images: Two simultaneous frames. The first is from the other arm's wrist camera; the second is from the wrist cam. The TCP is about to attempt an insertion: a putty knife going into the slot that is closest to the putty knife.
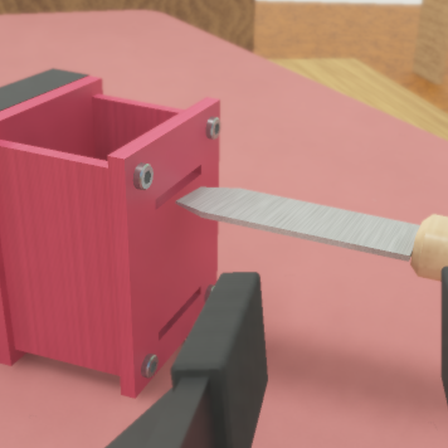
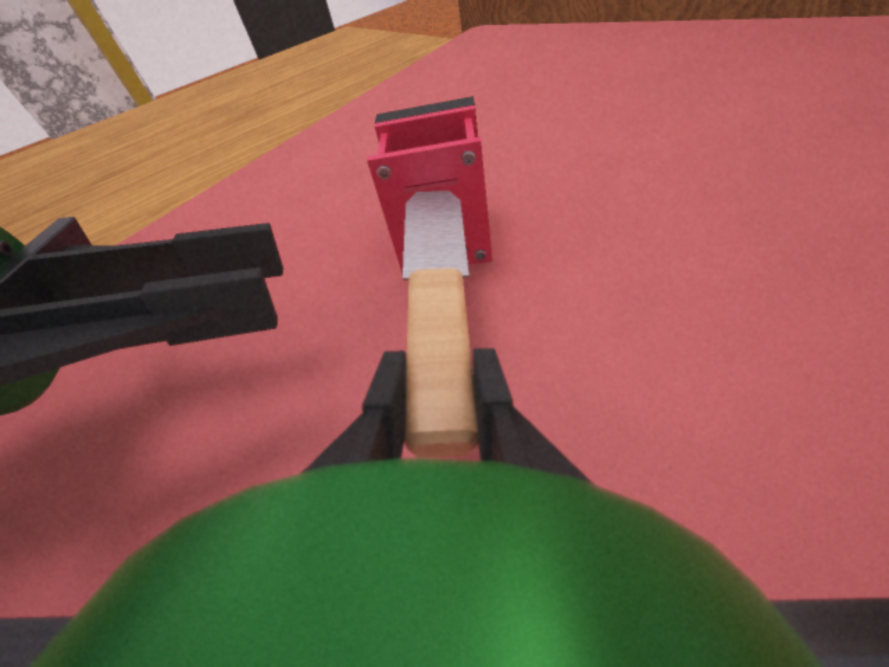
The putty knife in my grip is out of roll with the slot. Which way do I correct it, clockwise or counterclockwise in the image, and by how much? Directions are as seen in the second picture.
Counterclockwise, by 8°.
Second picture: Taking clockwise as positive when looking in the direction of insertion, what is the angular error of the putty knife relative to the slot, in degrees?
8°
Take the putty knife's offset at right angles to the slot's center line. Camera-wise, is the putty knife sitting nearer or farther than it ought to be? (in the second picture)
farther
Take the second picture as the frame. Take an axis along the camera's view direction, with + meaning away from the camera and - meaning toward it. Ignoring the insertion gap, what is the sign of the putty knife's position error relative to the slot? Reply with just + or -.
+
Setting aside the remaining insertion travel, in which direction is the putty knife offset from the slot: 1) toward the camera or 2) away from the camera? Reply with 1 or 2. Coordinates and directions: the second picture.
2
